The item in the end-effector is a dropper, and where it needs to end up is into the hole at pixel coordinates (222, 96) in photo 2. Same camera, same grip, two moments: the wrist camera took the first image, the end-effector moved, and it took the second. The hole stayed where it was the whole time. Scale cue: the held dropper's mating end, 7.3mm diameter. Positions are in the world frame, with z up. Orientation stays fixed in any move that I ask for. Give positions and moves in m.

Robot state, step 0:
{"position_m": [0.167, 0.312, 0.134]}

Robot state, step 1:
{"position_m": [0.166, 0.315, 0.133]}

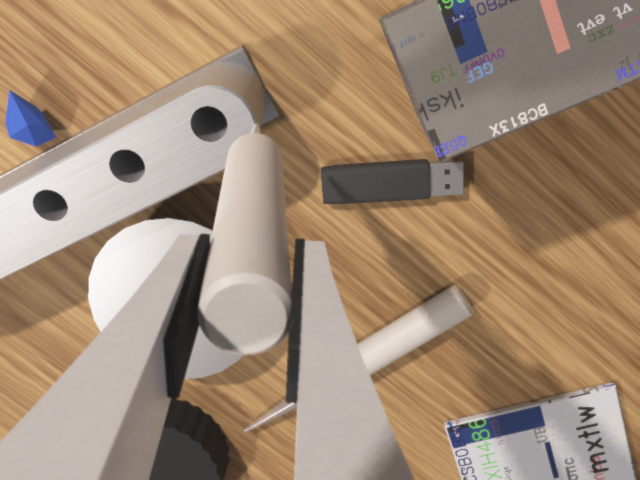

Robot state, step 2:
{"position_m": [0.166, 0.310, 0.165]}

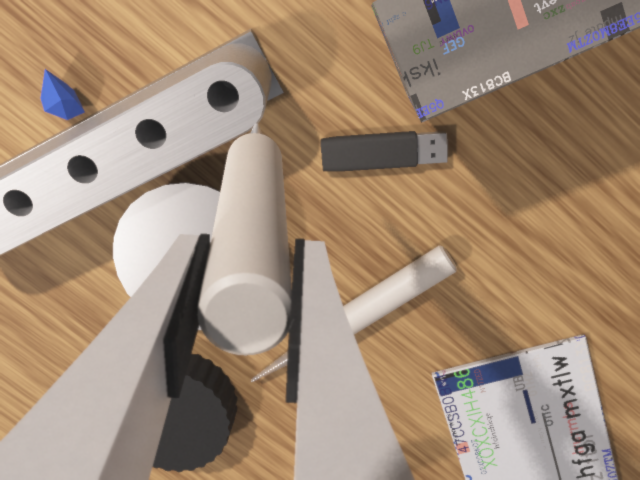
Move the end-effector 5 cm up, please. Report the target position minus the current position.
[0.000, 0.000, 0.050]
